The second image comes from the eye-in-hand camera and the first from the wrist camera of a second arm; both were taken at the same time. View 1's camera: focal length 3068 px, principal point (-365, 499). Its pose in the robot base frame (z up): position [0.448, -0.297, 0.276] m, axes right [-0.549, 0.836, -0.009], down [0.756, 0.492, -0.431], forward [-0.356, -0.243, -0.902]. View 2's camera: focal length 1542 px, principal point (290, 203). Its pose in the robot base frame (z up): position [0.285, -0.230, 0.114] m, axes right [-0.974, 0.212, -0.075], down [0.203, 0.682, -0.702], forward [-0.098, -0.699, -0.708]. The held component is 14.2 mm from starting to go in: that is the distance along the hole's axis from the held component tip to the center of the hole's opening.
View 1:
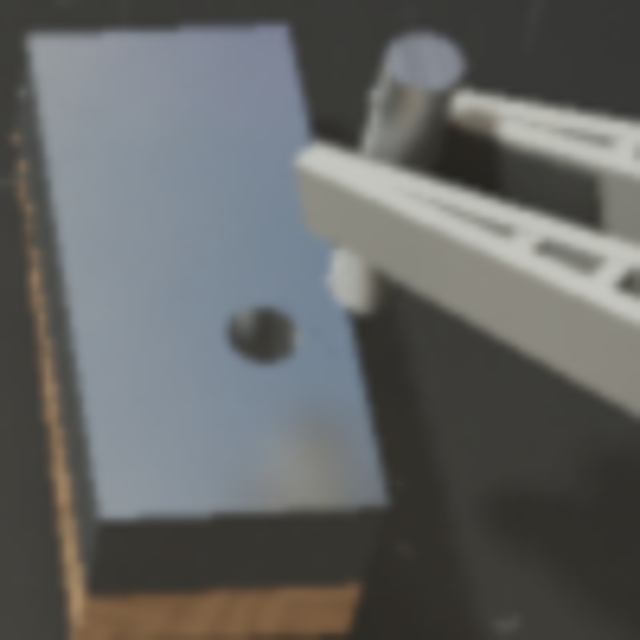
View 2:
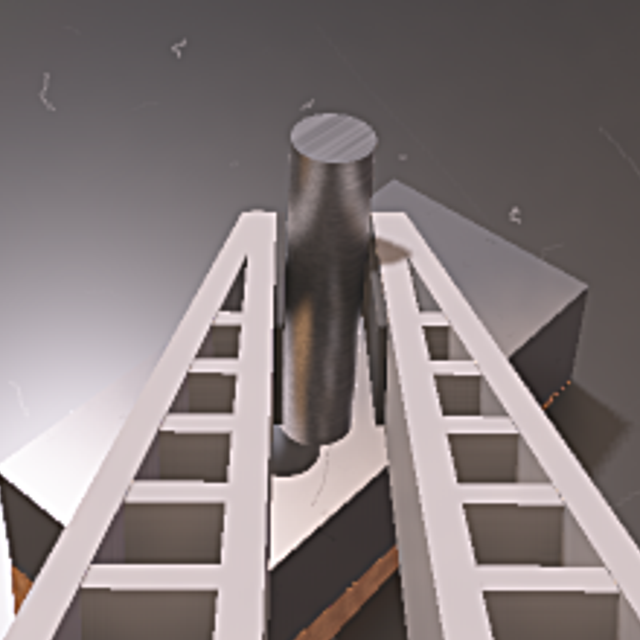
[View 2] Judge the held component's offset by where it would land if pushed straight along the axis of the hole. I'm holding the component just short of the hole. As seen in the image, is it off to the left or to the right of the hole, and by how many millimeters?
To the right, 3.2 mm
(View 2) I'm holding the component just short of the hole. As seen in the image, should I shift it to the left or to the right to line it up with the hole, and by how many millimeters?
To the left, 3.2 mm
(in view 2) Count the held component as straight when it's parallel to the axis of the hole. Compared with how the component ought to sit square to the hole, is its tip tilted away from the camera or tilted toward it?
Toward it
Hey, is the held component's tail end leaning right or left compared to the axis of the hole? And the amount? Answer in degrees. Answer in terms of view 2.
right, 1°
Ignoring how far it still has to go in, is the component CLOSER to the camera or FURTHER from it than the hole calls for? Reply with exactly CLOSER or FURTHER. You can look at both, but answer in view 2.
CLOSER
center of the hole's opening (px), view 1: (263, 334)
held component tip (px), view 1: (364, 285)
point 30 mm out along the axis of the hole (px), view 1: (308, 162)
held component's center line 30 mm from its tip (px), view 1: (416, 92)
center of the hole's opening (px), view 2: (283, 448)
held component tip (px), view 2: (315, 418)
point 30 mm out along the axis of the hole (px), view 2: (287, 242)
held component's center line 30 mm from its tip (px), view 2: (331, 177)
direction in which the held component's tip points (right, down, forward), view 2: [-0.04, 0.79, 0.61]
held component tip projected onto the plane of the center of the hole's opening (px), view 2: (312, 510)
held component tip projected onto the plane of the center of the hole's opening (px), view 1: (341, 363)
